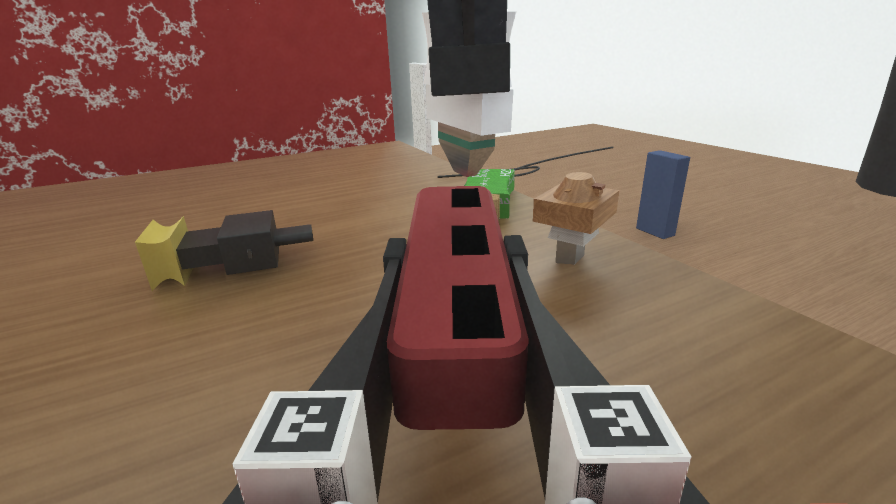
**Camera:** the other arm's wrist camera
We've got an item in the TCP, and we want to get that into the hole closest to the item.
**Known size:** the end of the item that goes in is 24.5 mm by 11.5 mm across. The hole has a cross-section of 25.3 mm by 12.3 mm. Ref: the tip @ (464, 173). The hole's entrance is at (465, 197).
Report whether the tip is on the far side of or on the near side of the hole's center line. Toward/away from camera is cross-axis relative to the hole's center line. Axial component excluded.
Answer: Near side

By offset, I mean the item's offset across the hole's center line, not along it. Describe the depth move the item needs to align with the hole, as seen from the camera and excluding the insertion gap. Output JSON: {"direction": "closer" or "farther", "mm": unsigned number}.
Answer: {"direction": "farther", "mm": 3.4}

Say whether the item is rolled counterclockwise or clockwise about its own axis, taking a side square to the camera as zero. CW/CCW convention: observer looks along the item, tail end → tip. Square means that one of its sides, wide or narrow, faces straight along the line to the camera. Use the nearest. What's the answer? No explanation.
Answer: Counterclockwise

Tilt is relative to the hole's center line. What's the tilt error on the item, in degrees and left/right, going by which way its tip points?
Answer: 2° left

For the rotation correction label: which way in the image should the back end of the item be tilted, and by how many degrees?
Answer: Left, 2°

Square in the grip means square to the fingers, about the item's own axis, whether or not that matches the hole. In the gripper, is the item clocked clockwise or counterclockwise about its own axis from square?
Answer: Counterclockwise

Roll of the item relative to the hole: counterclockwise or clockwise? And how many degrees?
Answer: 31° counterclockwise

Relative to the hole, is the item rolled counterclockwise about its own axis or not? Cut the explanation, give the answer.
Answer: Yes

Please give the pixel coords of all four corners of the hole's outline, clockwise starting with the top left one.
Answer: (451, 188), (478, 188), (481, 206), (451, 207)

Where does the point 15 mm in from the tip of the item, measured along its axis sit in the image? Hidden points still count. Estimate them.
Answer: (465, 137)

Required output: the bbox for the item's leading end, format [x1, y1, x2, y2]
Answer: [453, 169, 476, 177]

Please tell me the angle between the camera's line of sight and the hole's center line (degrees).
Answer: 71

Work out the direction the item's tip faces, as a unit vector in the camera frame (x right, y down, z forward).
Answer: [0.00, 0.90, 0.44]

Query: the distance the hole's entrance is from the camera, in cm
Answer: 20.1 cm

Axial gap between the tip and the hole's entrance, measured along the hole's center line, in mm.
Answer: 11.8 mm

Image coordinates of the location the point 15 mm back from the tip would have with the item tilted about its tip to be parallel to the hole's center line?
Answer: (464, 137)

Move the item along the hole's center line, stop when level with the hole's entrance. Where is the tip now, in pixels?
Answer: (465, 199)
